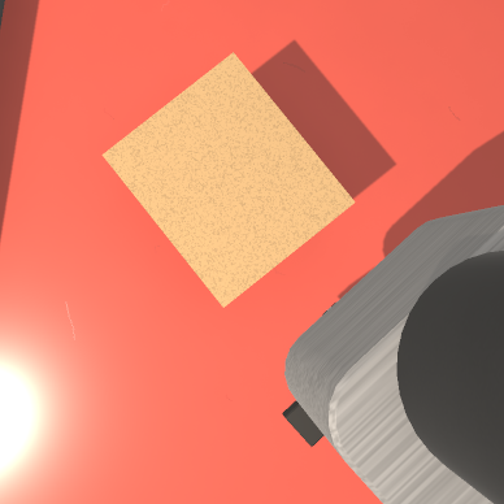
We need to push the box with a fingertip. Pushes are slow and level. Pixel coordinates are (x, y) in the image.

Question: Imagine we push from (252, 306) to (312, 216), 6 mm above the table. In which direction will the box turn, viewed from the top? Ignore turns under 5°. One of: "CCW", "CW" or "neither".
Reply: CCW

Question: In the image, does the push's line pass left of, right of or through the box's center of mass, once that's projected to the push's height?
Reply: Right of it

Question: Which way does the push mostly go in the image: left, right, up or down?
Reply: up
